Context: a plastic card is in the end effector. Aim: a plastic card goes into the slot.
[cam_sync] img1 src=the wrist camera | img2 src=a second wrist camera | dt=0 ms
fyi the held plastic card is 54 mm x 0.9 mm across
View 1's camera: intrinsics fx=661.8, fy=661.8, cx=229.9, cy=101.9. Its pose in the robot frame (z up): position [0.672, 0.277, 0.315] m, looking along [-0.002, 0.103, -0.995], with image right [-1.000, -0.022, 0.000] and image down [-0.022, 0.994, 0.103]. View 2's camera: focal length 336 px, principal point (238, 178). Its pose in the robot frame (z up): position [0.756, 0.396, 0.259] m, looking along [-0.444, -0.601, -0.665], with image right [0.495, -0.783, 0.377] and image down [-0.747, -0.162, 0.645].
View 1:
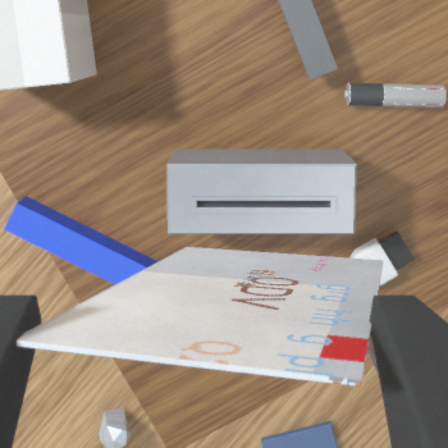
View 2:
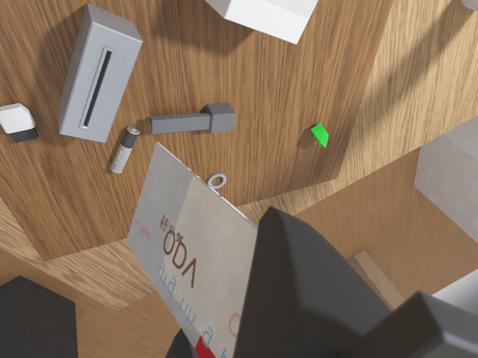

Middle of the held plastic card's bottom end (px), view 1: (281, 254)
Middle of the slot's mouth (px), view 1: (263, 204)
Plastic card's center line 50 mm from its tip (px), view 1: (235, 300)
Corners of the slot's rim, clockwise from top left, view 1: (197, 201), (330, 201), (330, 207), (197, 207)
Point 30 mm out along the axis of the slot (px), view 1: (267, 225)
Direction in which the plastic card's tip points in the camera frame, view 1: [0.26, 0.04, 0.97]
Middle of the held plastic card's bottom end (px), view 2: (141, 194)
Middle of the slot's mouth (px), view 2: (96, 91)
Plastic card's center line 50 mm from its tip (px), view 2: (194, 257)
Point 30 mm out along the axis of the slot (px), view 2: (101, 115)
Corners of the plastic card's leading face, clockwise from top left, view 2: (155, 144), (157, 144), (128, 240), (126, 240)
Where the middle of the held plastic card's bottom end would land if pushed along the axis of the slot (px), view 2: (114, 96)
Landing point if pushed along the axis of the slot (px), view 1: (263, 177)
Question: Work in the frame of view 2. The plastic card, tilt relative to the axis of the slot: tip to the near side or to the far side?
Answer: Far side
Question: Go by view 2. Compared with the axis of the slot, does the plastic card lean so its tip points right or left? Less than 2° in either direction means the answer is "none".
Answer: Left
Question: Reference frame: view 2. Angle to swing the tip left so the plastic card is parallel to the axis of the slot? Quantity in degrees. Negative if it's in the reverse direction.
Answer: -14.1
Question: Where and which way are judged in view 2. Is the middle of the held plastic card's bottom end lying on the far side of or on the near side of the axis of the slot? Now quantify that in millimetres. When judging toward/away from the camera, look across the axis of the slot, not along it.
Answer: Far side, 5.1 mm
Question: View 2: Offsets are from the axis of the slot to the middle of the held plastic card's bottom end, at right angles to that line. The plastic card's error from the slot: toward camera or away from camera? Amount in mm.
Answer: Away from camera, 5.1 mm.
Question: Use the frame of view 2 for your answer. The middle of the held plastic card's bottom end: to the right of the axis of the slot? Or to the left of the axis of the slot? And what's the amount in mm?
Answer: Right, 10.1 mm
